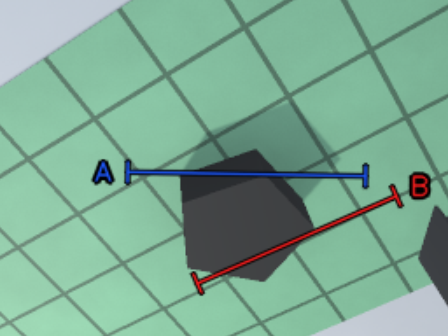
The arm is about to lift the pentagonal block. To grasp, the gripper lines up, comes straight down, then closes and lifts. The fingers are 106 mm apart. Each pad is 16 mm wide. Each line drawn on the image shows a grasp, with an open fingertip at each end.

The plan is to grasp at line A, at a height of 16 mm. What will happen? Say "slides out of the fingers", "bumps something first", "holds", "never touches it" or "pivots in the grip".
slides out of the fingers
